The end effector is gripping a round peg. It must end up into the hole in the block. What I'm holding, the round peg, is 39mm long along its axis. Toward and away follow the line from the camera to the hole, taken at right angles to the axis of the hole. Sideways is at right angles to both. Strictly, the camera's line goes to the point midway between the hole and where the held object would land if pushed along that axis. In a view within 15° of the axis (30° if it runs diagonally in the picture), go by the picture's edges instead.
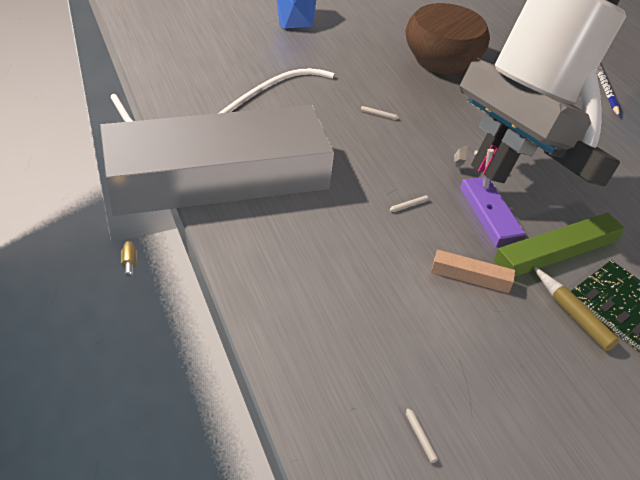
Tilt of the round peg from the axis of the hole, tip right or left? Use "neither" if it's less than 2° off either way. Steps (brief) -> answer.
Tip at (485, 188)
30 mm back along its center line: (489, 159)
If it were straight, that would be at (494, 162)
The difference has a component of 5.9 px left
At about 1.2 px/mm, that's 5.9 / 1.2 = 4.9 mm
Its tail end leans asin(4.9 / 30) = 9° that way, so its tip points right
Answer: right
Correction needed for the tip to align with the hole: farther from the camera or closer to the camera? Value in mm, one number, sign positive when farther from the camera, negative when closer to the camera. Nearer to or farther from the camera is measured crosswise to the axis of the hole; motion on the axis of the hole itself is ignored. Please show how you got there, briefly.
Tip at (485, 188), hole at (490, 206)
Gap along the axis ≈ 1.2 mm
Pushed straight in, it lands at (485, 189)
Its miss has a component of 14.4 px farther from the camera
Scale that way ≈ 0.74 px/mm
Offset = 14.4 / 0.74 = 19.5 mm
Answer: -19.5
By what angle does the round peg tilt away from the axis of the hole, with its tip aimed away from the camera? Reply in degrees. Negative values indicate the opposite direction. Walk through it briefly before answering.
If it were straight, the round peg would be seen about 51° from end-on
It's seen about 58° from end-on
Its tail end leans 58 - 51 = 7° farther from the camera, so its tip points closer to the camera
Answer: -7
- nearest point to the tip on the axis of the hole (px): (490, 205)
